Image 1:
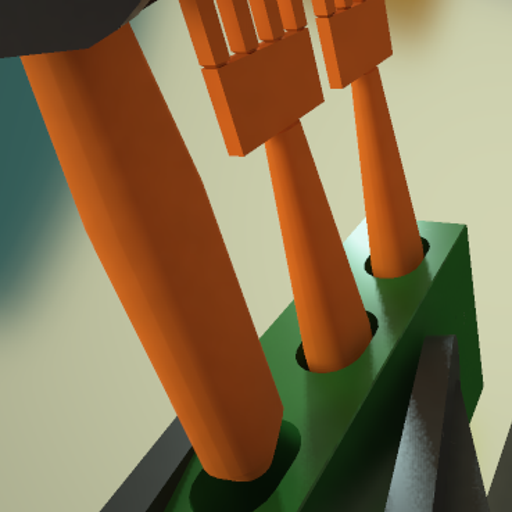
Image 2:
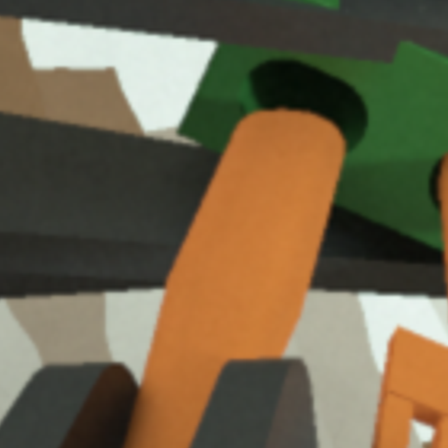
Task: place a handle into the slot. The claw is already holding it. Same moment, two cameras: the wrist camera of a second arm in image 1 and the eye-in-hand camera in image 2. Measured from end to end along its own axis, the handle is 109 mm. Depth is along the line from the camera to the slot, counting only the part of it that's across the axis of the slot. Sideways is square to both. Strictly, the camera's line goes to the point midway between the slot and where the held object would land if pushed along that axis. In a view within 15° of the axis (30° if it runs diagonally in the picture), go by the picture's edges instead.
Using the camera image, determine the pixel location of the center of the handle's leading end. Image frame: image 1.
(254, 455)
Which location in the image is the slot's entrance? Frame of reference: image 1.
(247, 465)
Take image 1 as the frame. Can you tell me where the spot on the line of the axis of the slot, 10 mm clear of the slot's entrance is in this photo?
(223, 410)
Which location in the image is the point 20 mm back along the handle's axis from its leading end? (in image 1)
(201, 330)
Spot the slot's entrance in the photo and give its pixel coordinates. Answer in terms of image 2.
(303, 109)
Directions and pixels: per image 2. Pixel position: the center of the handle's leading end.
(294, 130)
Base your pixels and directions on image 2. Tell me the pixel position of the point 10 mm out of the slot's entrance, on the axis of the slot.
(290, 147)
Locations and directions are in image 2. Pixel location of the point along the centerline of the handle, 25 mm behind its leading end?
(255, 241)
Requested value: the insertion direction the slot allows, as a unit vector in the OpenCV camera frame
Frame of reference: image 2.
[-0.03, -0.41, 0.91]
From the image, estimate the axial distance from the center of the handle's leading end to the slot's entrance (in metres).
0.002
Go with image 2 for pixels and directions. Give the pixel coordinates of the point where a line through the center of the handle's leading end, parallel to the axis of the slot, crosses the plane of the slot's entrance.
(297, 121)
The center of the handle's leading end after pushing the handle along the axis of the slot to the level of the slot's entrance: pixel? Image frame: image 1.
(259, 468)
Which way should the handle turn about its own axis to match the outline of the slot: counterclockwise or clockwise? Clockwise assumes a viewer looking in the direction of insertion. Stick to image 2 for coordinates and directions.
Clockwise
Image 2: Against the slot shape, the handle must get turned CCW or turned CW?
CW
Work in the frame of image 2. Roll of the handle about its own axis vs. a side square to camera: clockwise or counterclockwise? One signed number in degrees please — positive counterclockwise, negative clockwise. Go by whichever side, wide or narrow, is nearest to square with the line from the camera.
+14
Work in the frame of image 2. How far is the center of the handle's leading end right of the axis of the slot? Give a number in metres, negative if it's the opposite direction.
0.000
